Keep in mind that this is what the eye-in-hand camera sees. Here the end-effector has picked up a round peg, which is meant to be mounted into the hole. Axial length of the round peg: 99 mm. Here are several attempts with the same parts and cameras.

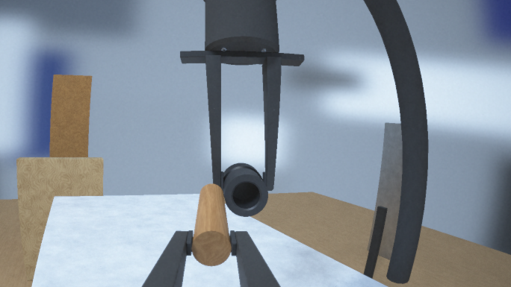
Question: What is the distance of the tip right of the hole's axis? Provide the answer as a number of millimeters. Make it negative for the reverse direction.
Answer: -26
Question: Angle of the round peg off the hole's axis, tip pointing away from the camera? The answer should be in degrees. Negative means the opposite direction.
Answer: 0
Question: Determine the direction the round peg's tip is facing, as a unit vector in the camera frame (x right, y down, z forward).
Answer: [0.02, -0.21, 0.98]

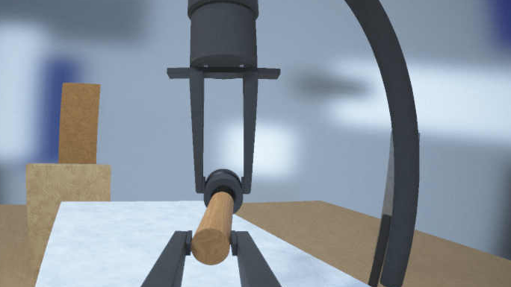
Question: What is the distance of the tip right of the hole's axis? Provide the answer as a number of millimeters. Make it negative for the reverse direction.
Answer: -1
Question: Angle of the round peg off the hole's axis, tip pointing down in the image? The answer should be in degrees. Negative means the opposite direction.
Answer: +3
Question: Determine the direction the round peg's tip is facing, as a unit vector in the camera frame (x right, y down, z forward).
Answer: [0.11, -0.13, 0.98]

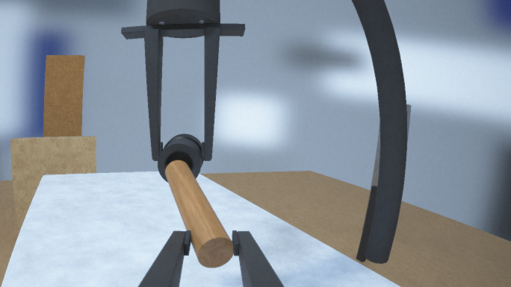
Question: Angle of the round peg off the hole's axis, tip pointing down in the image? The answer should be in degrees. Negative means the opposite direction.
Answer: -9
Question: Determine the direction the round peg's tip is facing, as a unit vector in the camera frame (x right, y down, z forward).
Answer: [-0.26, -0.41, 0.87]

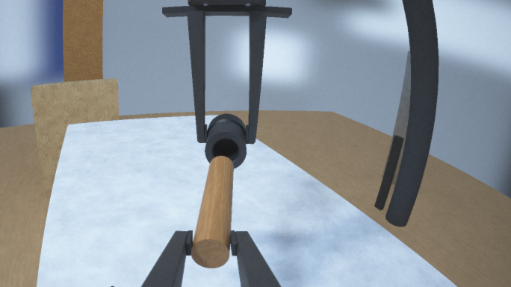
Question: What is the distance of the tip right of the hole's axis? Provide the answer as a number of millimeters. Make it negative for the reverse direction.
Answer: -2
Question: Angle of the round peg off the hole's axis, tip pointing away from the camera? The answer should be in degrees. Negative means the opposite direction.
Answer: +1
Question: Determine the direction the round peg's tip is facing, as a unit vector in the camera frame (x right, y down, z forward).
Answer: [0.10, -0.45, 0.89]

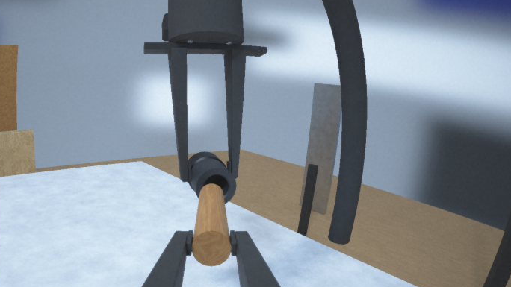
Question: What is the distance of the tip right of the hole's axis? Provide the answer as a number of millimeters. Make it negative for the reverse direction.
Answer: -8
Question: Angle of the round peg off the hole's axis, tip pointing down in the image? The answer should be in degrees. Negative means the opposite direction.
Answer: +8
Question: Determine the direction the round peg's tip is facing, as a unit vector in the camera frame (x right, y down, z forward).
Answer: [0.02, -0.21, 0.98]

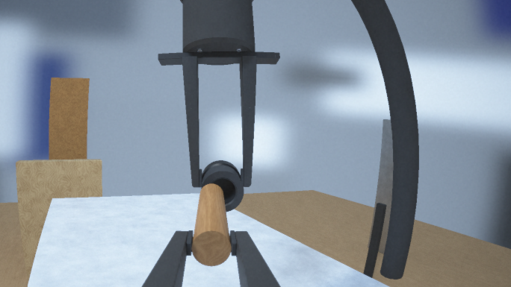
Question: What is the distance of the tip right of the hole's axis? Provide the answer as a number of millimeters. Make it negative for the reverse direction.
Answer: -9
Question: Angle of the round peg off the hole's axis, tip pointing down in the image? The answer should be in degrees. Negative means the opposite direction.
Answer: 0
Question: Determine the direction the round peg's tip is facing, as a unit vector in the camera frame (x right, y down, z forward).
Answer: [0.02, -0.21, 0.98]

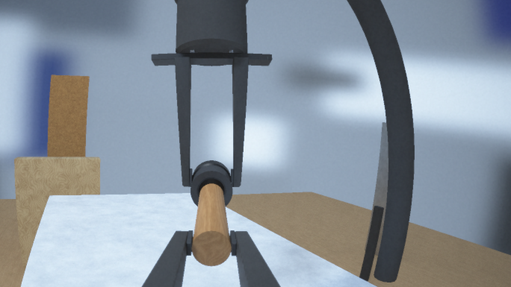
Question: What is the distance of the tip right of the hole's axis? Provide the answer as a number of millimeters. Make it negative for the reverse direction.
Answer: 0
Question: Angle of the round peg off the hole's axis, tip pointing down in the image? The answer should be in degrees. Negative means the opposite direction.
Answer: 0
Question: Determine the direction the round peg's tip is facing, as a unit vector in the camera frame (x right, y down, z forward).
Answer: [0.02, -0.21, 0.98]

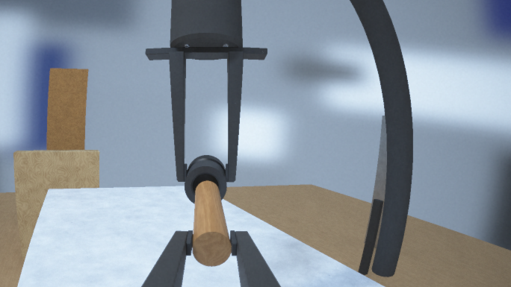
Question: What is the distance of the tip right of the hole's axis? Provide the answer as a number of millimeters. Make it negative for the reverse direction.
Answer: +1
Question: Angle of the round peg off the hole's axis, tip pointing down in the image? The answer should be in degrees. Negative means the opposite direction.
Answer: 0
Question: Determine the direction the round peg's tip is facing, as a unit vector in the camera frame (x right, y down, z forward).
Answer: [-0.01, -0.23, 0.97]
